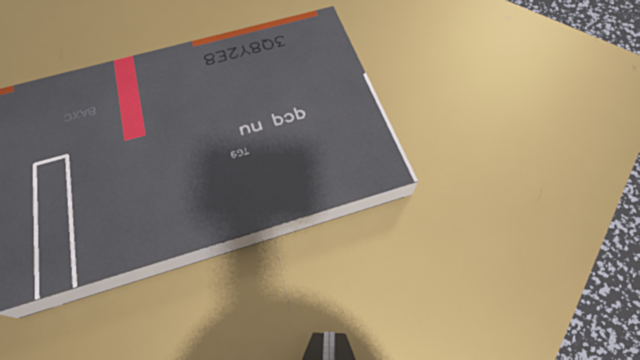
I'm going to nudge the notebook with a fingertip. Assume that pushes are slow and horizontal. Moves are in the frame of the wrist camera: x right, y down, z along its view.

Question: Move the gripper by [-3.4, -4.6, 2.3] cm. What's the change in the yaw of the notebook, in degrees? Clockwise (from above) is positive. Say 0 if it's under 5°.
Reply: 0
